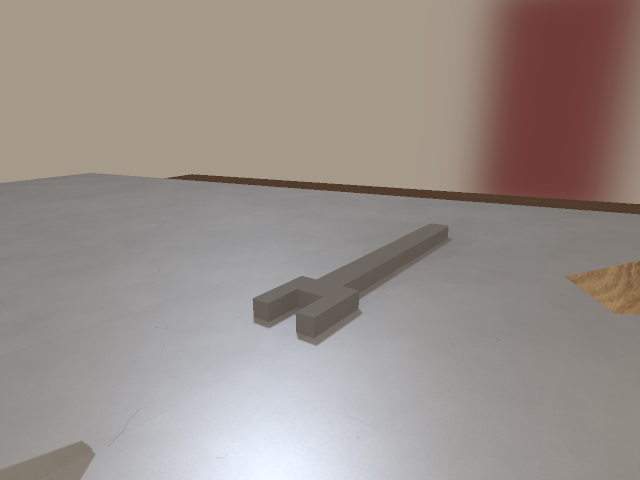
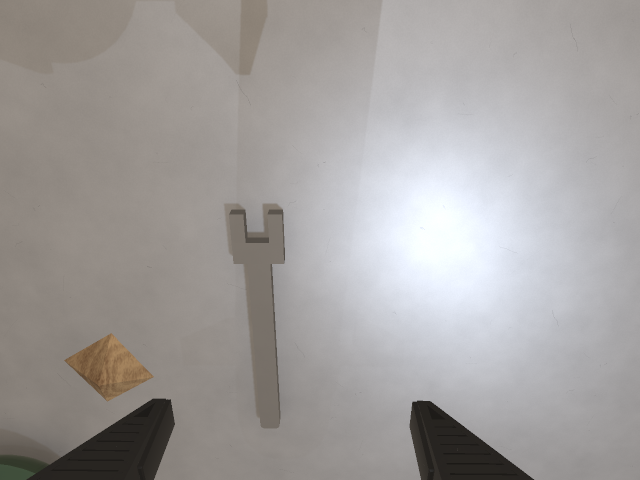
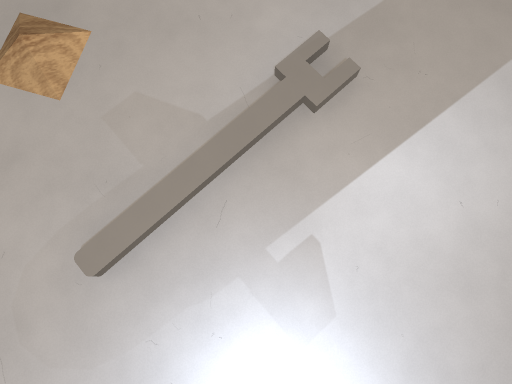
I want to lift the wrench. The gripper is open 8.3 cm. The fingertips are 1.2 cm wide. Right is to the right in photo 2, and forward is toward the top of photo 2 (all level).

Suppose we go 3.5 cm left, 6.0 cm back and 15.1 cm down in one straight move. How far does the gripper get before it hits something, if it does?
All the way
